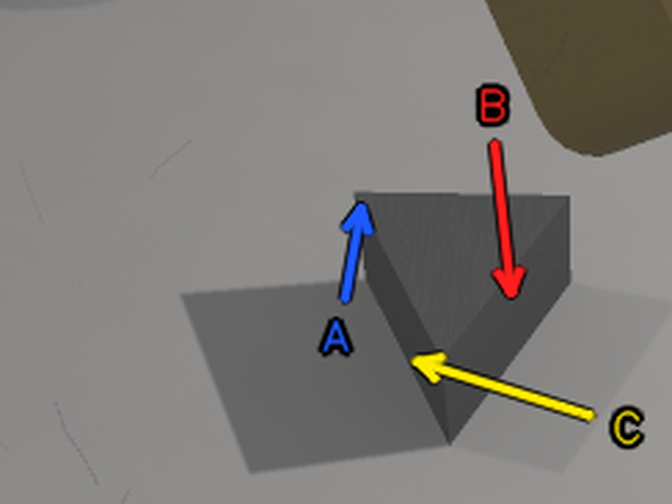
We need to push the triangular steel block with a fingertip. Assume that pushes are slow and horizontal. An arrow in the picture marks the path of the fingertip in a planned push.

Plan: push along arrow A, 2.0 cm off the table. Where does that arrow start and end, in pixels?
From (345, 298) to (361, 207)

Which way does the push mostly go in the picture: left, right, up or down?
up

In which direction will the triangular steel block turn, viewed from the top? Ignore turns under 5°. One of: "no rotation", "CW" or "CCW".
CW
